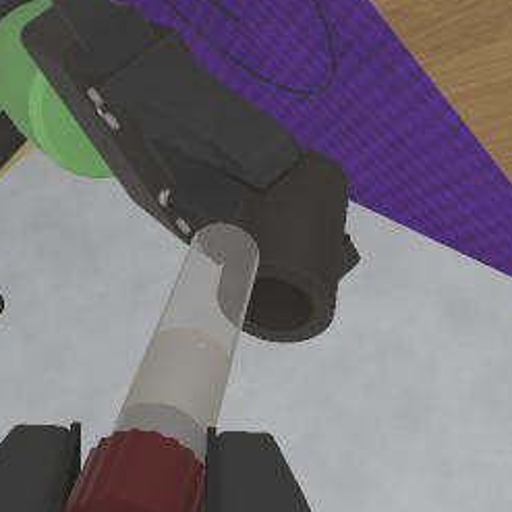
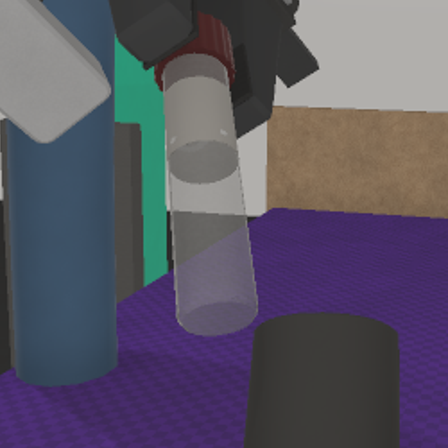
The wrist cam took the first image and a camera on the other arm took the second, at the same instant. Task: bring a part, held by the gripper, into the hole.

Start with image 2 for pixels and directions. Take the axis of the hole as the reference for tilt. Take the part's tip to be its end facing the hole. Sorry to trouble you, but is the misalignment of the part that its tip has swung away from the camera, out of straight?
No
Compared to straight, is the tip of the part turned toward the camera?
Yes
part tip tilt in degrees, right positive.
12
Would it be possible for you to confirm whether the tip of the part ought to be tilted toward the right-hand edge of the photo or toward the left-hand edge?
It ought to be tilted toward the left-hand edge.
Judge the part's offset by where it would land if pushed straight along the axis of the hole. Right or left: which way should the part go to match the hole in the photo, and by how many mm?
Right, 17 mm
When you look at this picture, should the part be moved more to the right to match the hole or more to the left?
right
